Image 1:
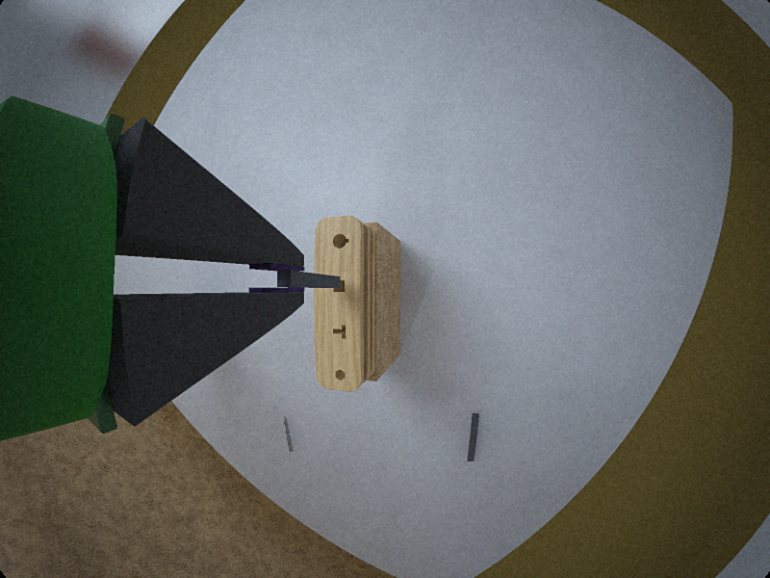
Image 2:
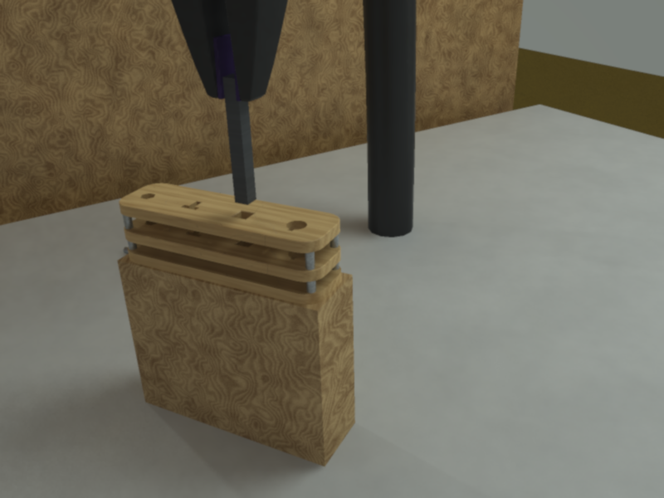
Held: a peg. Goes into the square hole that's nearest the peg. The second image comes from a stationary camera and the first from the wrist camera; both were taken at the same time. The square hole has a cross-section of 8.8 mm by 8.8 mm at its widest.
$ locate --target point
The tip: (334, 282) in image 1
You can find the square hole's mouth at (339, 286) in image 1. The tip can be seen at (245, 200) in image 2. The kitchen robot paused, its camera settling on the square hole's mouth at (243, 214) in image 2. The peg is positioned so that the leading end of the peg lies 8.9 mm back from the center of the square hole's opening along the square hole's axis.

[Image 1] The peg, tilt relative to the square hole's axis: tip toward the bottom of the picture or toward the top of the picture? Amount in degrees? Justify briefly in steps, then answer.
Tip at (334, 282)
50 mm back along its center line: (301, 279)
If it were straight, that would be at (300, 281)
The difference has a component of 1.1 px toward the top of the picture
At about 1.76 px/mm, that's 1.1 / 1.76 = 0.6 mm
Its tail end leans asin(0.6 / 50) = 1° that way, so its tip points toward the bottom of the picture
=> 1° down
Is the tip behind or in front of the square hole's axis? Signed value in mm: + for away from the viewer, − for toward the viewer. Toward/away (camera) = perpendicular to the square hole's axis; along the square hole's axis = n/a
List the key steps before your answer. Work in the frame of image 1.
Image 1: tip at (334, 282), square hole at (339, 286)
Image 2: tip at (245, 200), square hole at (243, 214)
Let g be the gap along the axis, d the offset away from image 1's camera, and s the offset downward in image 1
s ≈ -2.8 mm
In image 1 it looks 3.1 mm out along the axis: 0.38 g + 0.92 d + 0.02 s = 3.1
In image 2 it looks 7.4 mm out along the axis: 0.92 g + 0.32 d + 0.24 s = 7.4
Solving: g = 8.9 mm, d = -0.2 mm
=> -0.2
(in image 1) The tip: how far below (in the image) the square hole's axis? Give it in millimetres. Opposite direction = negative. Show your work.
Tip at (334, 282), square hole at (339, 286)
Gap along the axis ≈ 8.9 mm
Pushed straight in, it lands at (339, 282)
Its miss has a component of 3.8 px toward the top of the picture
Scale that way ≈ 1.33 px/mm
Offset = 3.8 / 1.33 = 2.9 mm
=> -2.9
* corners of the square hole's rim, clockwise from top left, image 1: (333, 280), (344, 280), (344, 292), (333, 292)
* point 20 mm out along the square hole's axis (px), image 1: (328, 286)
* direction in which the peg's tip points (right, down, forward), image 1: [0.22, 0.01, 0.97]
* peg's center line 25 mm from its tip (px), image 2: (241, 157)
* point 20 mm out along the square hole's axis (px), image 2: (239, 181)
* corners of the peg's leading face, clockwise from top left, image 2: (234, 202), (243, 196), (256, 199), (247, 205)
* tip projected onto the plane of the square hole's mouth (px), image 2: (247, 215)
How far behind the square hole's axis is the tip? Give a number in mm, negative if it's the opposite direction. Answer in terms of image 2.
-1.9
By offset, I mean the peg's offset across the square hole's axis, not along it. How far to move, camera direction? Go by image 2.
1.9 mm away from the camera.
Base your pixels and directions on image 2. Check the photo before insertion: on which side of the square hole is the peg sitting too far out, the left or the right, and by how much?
The right, 2.1 mm
